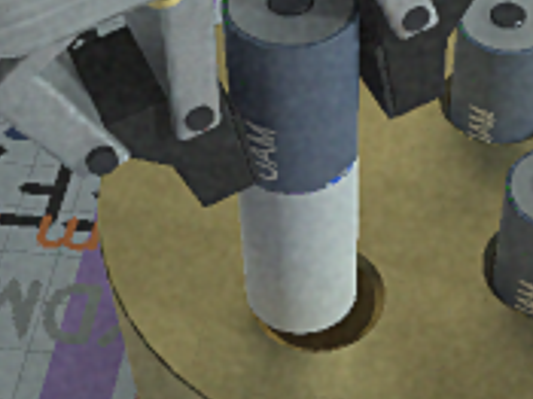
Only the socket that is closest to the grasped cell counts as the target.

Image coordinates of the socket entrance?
(317, 295)
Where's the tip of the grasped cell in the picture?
(301, 289)
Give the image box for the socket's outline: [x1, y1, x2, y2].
[259, 249, 375, 344]
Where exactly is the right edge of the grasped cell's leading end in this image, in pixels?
(356, 286)
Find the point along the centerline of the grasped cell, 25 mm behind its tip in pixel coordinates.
(298, 201)
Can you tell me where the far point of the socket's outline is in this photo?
(315, 249)
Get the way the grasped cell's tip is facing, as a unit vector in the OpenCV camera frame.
[-0.01, 0.68, 0.74]
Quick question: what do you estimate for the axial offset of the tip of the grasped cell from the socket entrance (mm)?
3
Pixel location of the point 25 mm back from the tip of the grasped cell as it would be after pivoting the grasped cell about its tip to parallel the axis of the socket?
(296, 206)
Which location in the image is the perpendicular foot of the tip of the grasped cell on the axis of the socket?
(317, 285)
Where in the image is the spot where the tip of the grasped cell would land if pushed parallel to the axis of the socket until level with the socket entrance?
(302, 299)
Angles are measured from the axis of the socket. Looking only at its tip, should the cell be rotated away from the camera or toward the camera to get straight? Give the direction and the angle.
Away from the camera, 3°
